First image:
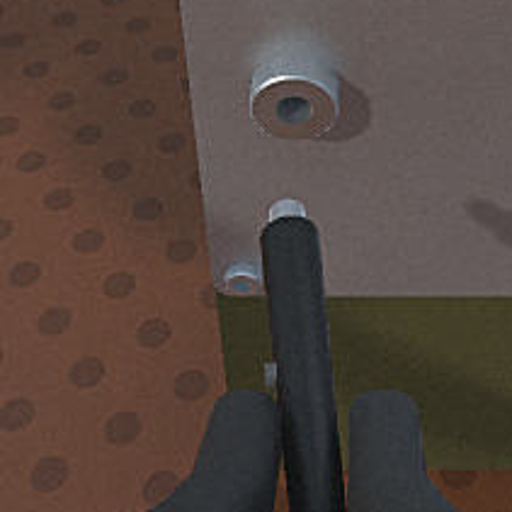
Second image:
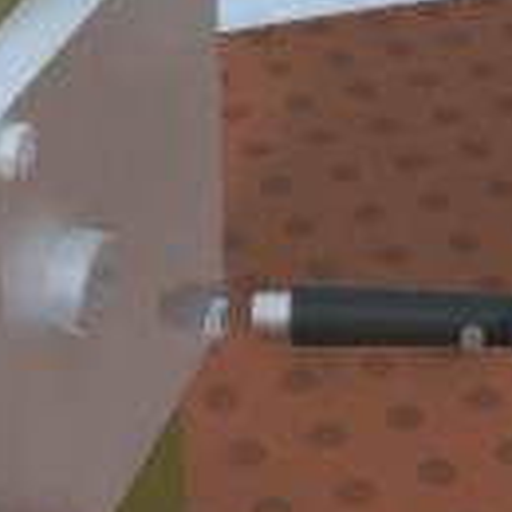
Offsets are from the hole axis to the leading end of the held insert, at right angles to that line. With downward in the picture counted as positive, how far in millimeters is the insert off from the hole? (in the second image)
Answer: -1.0 mm
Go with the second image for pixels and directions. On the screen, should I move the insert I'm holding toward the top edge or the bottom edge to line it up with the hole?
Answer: bottom
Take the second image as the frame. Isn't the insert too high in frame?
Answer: Yes
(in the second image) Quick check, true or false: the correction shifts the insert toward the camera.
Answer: False
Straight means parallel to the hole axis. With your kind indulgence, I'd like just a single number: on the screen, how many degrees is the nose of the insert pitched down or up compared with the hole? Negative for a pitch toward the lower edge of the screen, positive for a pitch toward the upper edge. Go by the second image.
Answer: -11°
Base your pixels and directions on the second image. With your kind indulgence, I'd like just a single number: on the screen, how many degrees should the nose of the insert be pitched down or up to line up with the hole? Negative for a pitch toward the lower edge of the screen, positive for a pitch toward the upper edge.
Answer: +11°
